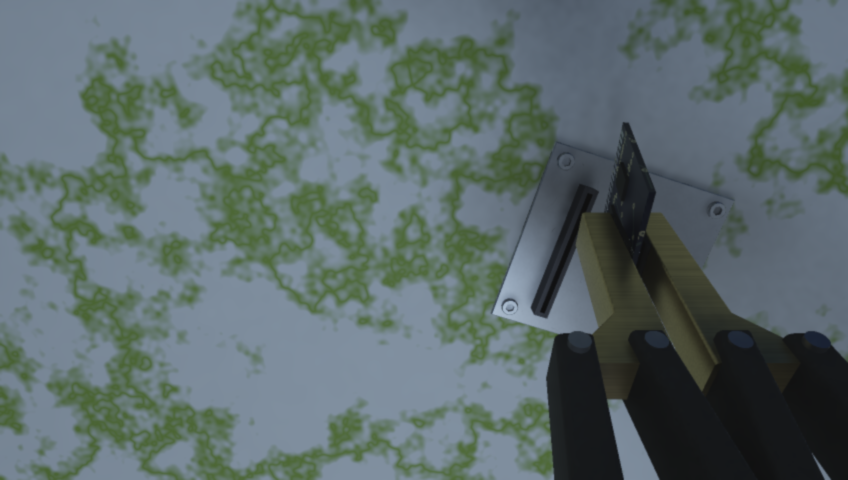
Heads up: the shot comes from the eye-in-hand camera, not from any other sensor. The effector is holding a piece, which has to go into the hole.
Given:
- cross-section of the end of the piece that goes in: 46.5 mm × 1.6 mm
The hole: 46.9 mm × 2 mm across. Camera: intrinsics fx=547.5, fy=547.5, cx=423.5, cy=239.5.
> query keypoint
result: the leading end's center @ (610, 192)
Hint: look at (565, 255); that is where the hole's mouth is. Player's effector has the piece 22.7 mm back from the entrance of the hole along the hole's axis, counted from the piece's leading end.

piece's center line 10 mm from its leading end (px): (615, 210)
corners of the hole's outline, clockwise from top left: (587, 193), (593, 194), (544, 313), (539, 312)
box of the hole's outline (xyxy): [539, 193, 593, 313]
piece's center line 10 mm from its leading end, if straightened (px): (622, 199)
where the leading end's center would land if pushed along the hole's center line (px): (589, 180)
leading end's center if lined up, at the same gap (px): (583, 276)

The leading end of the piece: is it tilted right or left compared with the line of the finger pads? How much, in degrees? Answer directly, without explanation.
7 degrees right

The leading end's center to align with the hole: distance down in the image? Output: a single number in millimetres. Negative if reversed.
27

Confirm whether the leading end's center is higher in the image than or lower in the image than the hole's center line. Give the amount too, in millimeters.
27 mm higher

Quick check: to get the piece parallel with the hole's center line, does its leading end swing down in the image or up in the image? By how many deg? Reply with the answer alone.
21 degrees down

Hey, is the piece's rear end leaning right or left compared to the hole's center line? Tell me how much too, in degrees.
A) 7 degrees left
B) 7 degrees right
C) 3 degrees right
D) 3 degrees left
A

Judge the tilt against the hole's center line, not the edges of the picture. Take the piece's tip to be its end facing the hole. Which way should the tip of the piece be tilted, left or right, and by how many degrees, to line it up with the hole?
Left, 7 degrees

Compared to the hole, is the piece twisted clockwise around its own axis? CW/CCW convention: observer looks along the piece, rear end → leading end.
no

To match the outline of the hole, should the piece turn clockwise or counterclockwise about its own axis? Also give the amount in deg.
18 degrees clockwise
